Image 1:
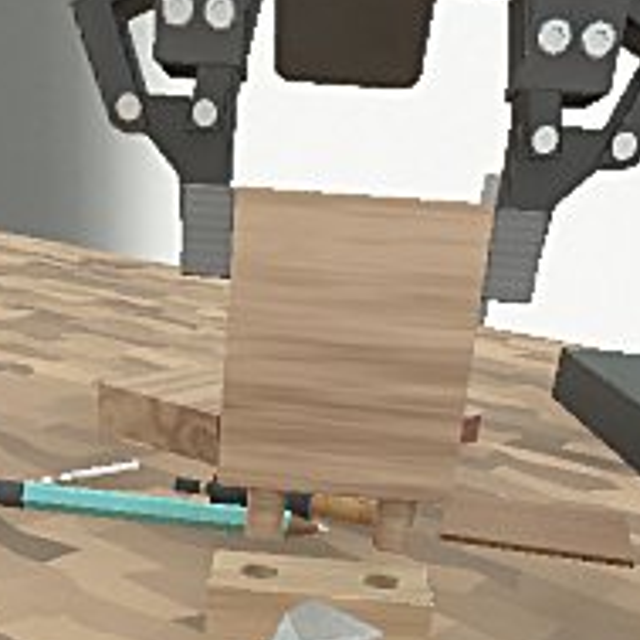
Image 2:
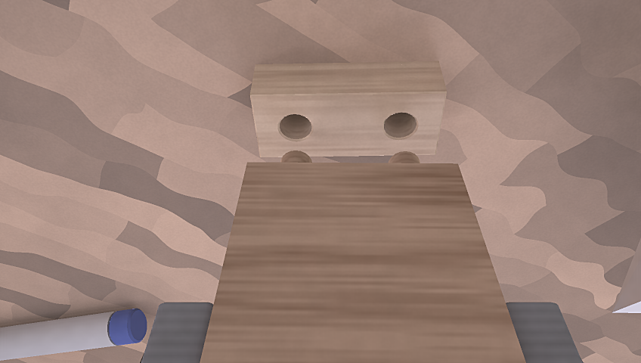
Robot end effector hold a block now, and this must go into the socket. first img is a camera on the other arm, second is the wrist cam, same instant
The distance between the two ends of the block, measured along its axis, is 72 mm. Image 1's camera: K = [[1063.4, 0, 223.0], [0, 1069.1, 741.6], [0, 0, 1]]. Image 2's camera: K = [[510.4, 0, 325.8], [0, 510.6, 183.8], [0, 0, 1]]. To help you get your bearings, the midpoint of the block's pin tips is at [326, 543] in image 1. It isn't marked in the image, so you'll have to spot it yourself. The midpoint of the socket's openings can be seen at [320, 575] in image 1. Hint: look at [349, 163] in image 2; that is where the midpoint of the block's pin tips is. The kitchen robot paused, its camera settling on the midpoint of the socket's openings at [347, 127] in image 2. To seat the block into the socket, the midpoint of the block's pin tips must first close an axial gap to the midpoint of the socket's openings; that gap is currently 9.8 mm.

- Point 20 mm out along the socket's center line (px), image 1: [329, 494]
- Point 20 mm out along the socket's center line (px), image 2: [349, 177]
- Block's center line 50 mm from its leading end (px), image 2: [356, 306]
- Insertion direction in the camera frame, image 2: [0.00, -0.72, 0.69]
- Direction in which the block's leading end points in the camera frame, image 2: [0.01, -0.60, 0.80]
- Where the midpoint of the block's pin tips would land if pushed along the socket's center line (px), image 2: [349, 139]
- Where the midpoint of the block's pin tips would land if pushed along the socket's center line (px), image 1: [322, 582]

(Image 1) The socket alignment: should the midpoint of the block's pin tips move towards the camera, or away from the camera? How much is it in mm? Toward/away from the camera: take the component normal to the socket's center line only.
Away, 5 mm

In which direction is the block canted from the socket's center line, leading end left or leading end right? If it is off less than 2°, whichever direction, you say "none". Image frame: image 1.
none

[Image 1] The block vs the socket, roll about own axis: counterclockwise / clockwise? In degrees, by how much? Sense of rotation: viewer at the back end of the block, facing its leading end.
Clockwise, 1°

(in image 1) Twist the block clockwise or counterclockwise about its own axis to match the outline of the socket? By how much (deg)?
Counterclockwise, 1°

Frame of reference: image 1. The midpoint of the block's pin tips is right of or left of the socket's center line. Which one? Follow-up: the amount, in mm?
Right, 1 mm

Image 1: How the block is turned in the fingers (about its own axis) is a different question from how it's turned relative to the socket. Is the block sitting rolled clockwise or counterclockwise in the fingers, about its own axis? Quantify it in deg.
0°

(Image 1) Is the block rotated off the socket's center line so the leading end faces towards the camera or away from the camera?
Towards

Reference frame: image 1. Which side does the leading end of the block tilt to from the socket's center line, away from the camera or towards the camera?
Towards

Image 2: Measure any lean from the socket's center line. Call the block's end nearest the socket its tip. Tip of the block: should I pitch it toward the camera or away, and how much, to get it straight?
Toward, 9°

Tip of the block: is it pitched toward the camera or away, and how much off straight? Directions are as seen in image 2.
Away, 9°
